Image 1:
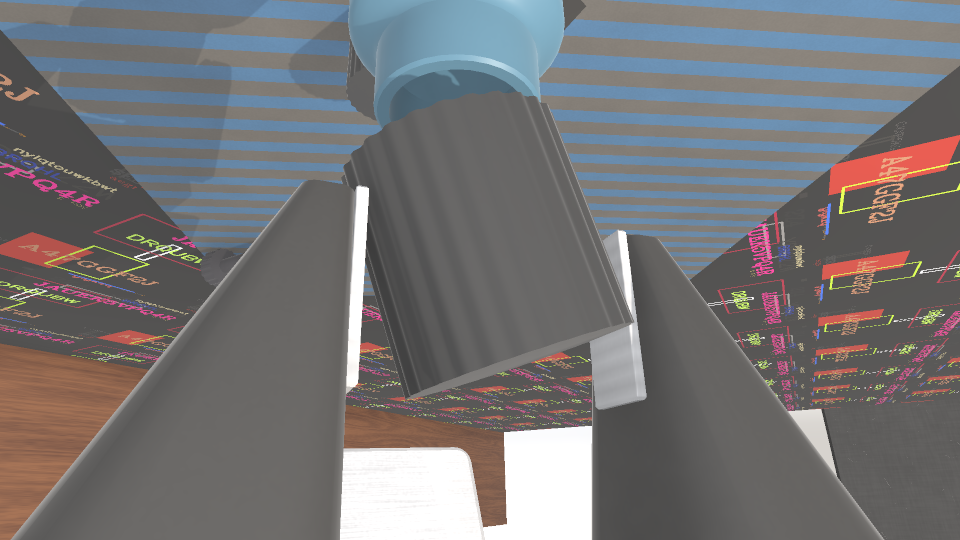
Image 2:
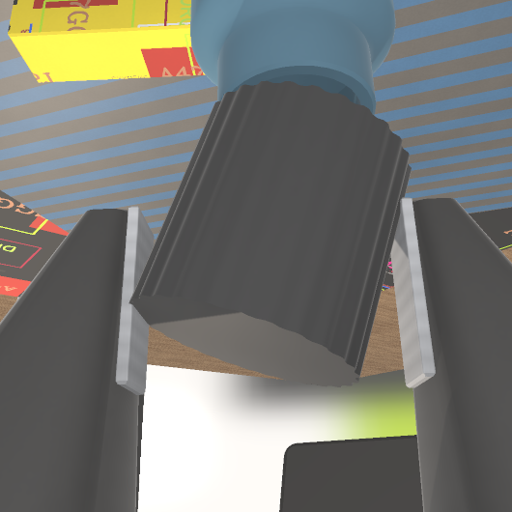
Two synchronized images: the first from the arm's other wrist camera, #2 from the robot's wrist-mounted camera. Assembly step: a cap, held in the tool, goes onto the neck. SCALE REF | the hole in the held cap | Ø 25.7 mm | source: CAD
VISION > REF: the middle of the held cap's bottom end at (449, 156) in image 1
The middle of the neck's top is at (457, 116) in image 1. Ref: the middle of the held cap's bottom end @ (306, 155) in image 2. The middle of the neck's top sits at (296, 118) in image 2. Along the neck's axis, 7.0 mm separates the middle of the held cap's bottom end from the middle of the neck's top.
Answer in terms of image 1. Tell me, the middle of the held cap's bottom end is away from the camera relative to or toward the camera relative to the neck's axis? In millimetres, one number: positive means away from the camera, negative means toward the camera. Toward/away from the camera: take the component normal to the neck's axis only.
-0.1
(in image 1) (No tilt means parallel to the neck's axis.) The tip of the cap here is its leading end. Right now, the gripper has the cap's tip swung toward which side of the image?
Left
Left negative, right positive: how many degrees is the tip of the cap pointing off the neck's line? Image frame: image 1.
-17°
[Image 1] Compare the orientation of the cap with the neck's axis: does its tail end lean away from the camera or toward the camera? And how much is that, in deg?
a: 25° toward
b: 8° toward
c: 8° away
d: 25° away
c
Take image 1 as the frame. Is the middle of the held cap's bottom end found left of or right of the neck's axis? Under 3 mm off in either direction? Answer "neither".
neither
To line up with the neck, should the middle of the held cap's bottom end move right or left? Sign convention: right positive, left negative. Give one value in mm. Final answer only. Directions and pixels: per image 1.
1.2
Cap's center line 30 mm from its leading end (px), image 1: (518, 357)
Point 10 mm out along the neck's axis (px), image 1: (458, 175)
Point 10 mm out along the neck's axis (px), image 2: (299, 174)
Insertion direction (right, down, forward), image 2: [-0.02, -0.93, 0.37]
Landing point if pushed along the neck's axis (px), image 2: (303, 116)
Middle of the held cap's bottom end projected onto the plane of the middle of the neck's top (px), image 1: (449, 116)
